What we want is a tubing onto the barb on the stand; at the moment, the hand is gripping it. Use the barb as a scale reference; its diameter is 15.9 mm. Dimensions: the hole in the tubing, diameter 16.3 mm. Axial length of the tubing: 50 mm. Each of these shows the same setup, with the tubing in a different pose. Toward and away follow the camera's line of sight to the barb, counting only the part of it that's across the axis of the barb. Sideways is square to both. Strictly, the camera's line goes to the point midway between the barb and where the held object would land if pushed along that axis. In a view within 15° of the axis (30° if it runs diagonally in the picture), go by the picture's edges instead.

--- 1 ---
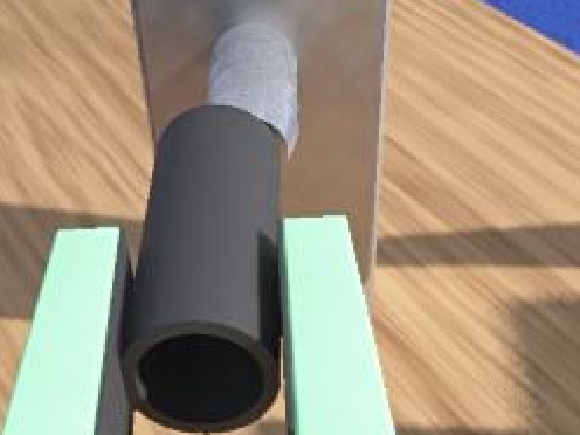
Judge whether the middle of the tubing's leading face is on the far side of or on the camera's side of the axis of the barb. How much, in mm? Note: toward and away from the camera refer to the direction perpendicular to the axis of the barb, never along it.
far side, 1.0 mm
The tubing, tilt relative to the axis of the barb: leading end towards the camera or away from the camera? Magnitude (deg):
0 degrees

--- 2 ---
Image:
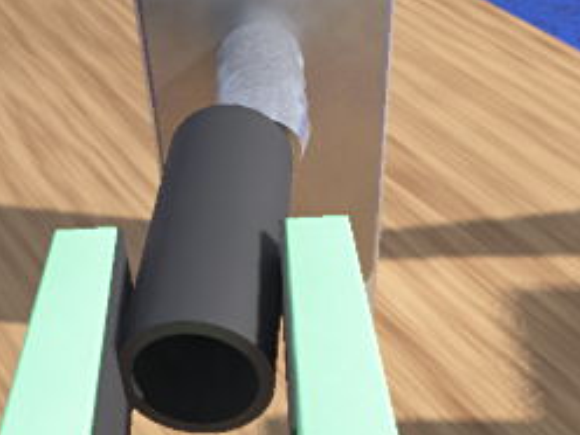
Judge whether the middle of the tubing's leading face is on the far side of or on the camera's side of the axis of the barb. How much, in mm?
far side, 0.4 mm
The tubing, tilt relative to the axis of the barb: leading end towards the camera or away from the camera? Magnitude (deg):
away, 1 degree

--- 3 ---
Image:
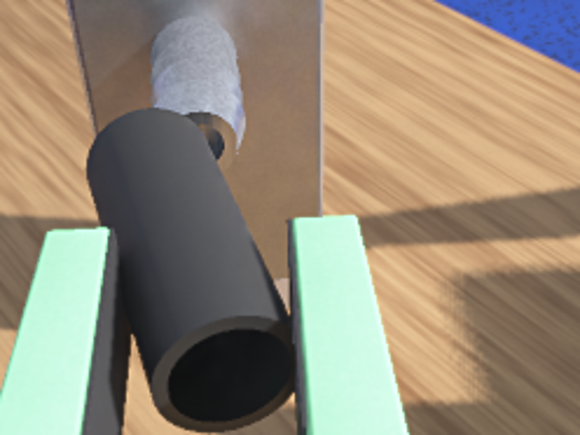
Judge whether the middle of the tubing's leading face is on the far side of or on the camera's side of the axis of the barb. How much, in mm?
far side, 0.9 mm
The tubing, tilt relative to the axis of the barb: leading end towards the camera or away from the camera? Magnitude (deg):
away, 1 degree

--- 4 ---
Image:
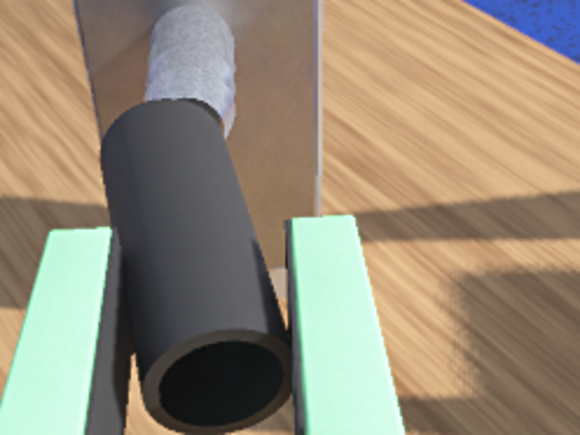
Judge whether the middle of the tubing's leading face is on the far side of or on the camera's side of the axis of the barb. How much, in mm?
camera's side, 0.7 mm
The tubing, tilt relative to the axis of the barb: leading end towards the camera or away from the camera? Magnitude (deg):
towards, 1 degree

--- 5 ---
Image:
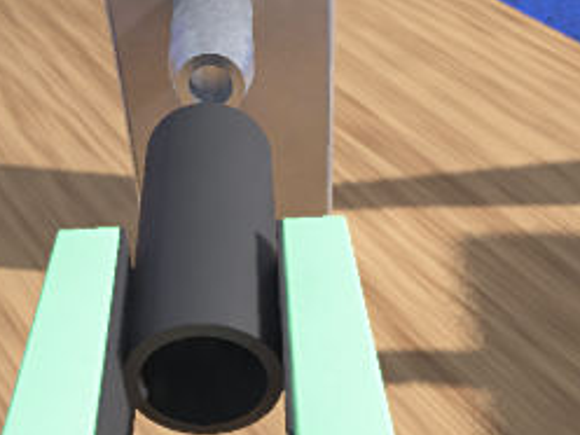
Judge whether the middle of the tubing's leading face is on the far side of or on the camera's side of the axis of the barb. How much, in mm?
0.0 mm
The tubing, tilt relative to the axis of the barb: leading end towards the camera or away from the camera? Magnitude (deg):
0 degrees

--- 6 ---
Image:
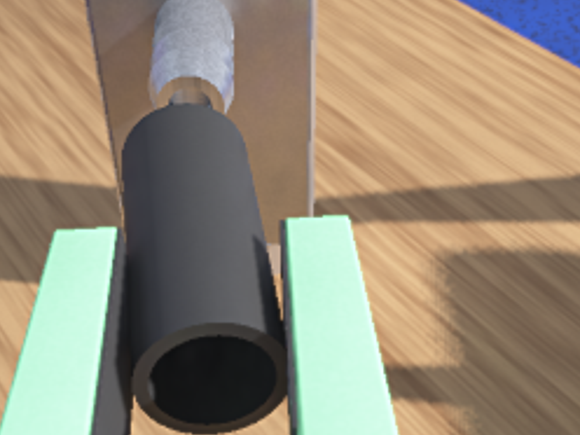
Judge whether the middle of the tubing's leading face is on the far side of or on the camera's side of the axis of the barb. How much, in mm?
camera's side, 3.3 mm
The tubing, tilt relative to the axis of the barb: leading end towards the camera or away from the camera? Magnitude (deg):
away, 1 degree

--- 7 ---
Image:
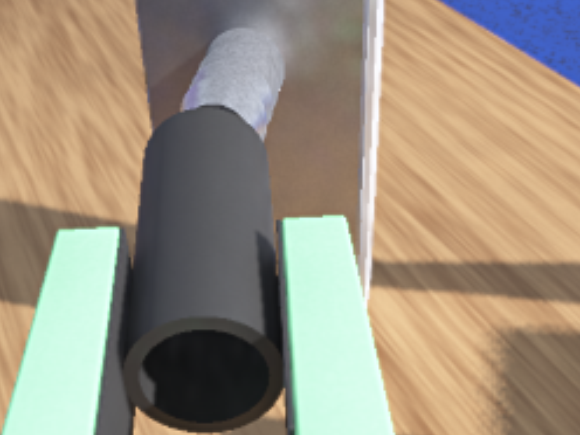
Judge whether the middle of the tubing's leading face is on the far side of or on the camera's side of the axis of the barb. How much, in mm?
camera's side, 1.6 mm

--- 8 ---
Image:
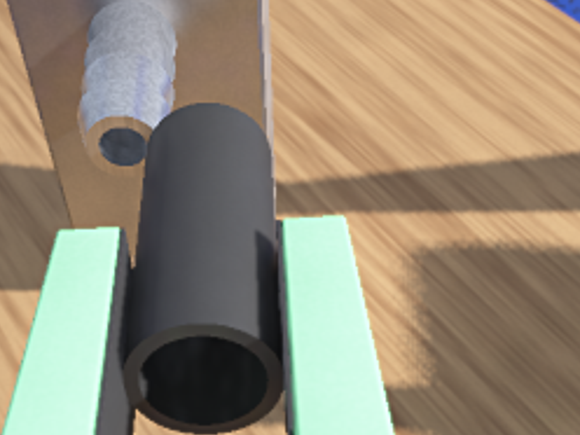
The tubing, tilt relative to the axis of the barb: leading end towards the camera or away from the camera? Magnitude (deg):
away, 7 degrees
